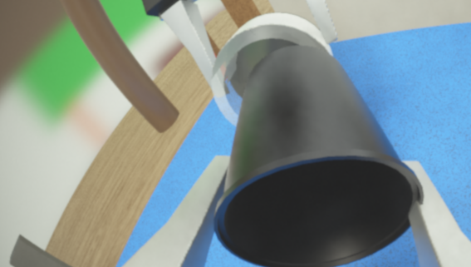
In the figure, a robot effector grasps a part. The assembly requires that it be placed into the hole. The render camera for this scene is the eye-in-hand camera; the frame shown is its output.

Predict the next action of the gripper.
Swing the part's rear end 6° left and 2° to the near side, pivoting on its leading end. Move the part 12 mm left and 2 mm to the far side. Then push it straight in.

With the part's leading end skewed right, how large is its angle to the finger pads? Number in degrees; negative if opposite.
-10
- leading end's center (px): [297, 95]
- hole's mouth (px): [273, 88]
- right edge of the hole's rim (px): [324, 95]
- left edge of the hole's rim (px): [223, 82]
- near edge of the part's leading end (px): [305, 45]
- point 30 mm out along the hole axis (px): [267, 121]
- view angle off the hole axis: 27°
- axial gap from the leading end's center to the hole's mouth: 8 mm
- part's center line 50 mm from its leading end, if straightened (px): [295, 168]
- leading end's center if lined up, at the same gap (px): [272, 96]
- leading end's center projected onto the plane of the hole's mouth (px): [298, 87]
